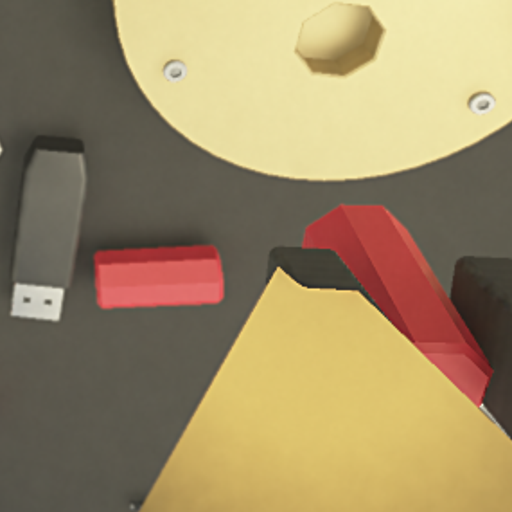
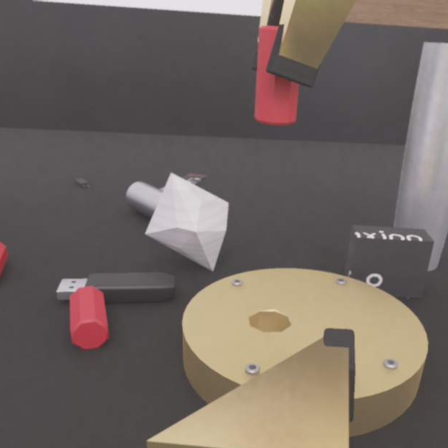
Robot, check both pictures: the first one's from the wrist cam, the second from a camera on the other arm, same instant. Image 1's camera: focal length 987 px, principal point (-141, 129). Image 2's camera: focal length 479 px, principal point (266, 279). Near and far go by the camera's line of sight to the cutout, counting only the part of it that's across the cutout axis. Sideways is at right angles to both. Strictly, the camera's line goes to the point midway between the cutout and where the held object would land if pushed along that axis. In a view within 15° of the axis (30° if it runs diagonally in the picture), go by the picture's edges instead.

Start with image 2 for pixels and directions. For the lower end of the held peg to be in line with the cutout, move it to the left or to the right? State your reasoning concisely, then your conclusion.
Tip at (274, 121), cutout at (269, 320)
Gap along the axis ≈ 69.1 mm
Pushed straight in, it lands at (263, 298)
Its miss has a component of 7.6 px to the left
Scale that way ≈ 2.56 px/mm
Offset = 7.6 / 2.56 = 3.0 mm
Final answer: Right
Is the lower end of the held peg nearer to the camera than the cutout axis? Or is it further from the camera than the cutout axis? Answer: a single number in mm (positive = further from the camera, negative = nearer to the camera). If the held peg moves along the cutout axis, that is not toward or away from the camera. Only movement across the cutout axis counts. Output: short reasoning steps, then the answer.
Image 2: tip at (274, 121), cutout at (269, 320)
Image 1: tip at (350, 240), cutout at (339, 41)
Let g be the gap along the axis, d the offset away from image 2's camera, and s the offset to the right in image 2
s ≈ -3.0 mm
In image 2 it looks 67.7 mm out along the axis: 0.85 g + 0.52 d + 0.01 s = 67.7
In image 1 it looks 24.6 mm out along the axis: 0.5 g - 0.68 d - 0.53 s = 24.6
Solving: g = 69.2 mm, d = 17.1 mm
Final answer: +17.1
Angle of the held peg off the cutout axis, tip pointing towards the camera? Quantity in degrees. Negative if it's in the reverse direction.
-2
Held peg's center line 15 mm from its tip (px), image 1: (388, 312)
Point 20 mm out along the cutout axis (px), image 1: (370, 88)
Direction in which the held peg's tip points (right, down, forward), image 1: [0.11, -0.50, 0.86]
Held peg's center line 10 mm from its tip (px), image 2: (277, 90)
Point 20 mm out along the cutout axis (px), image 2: (273, 272)
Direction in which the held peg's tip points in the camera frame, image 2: [-0.06, 0.88, 0.47]
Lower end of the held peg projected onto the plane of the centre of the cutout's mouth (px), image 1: (251, 32)
